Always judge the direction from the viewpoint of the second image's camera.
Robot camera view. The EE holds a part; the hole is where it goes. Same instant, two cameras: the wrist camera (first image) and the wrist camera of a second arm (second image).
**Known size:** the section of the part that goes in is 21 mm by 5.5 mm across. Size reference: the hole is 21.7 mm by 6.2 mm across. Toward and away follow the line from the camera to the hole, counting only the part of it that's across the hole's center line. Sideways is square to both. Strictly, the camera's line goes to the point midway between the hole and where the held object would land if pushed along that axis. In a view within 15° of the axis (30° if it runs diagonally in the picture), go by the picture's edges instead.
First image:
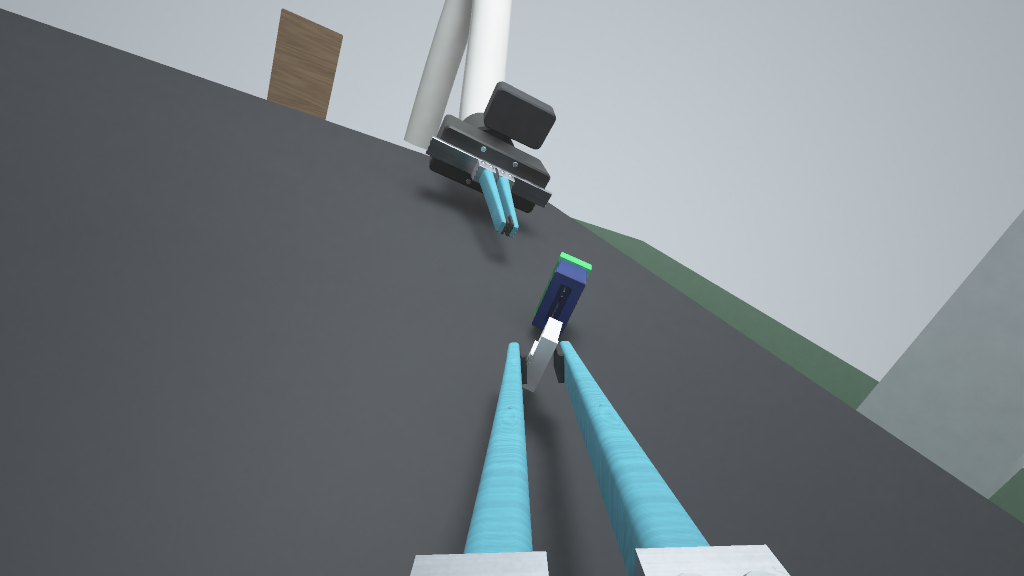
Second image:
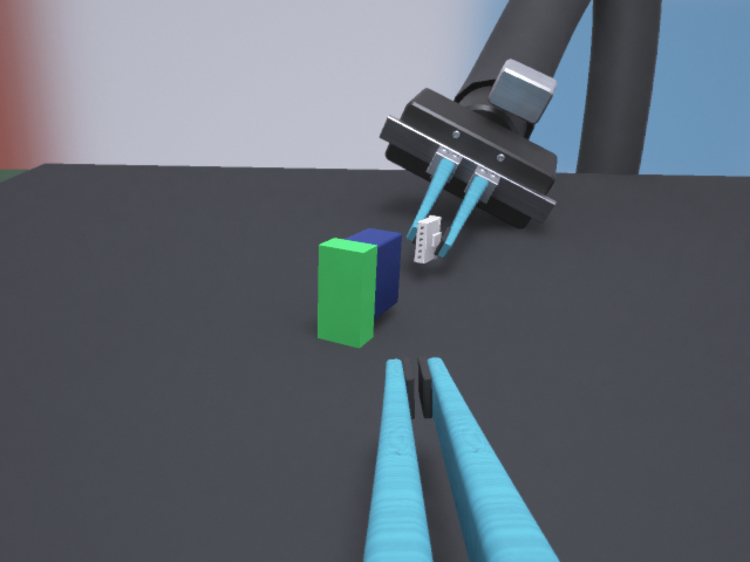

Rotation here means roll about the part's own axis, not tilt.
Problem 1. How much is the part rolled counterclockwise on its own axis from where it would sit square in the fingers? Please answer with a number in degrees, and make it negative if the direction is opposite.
23
